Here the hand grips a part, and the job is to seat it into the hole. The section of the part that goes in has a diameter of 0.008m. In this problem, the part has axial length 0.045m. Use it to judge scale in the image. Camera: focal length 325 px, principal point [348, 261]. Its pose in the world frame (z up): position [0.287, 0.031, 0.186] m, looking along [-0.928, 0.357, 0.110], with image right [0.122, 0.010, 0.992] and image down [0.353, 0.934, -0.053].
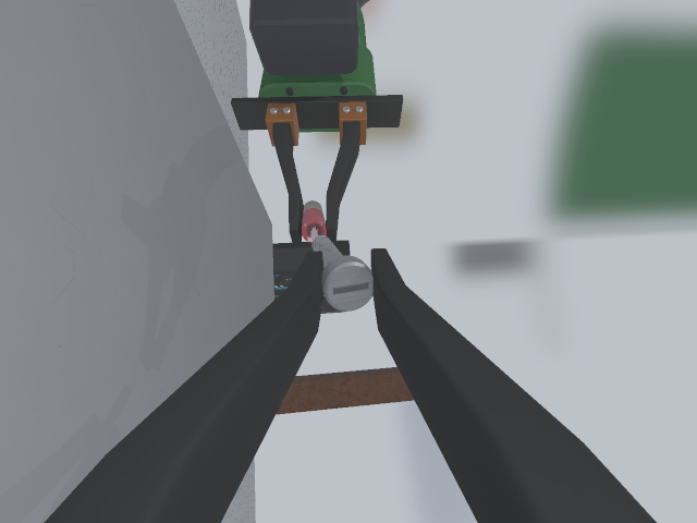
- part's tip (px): [321, 244]
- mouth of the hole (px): [314, 231]
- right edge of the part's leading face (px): [330, 242]
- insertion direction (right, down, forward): [-0.12, -0.35, 0.93]
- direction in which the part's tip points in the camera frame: [-0.26, -0.32, 0.91]
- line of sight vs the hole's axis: 15.5 degrees
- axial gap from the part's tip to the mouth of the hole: 29.9 mm
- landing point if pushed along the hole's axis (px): [318, 225]

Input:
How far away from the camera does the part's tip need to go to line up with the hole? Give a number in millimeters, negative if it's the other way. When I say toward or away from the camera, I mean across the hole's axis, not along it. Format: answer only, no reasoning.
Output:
2.7

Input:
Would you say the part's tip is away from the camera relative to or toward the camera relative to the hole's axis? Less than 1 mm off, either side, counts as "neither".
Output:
toward

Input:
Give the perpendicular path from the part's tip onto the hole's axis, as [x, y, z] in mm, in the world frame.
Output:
[0.0, 2.9, -2.4]

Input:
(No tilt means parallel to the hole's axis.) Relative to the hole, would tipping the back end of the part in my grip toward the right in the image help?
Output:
No

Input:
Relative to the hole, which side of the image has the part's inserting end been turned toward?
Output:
Left

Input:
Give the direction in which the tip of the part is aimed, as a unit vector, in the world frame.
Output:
[-0.99, 0.02, -0.14]

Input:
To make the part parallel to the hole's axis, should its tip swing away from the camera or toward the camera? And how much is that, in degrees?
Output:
0.6 degrees toward

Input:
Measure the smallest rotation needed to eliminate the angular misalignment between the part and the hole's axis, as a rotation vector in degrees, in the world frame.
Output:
[0, 8, 1]

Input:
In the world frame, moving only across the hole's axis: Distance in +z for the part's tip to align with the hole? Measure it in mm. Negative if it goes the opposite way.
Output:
-2.4
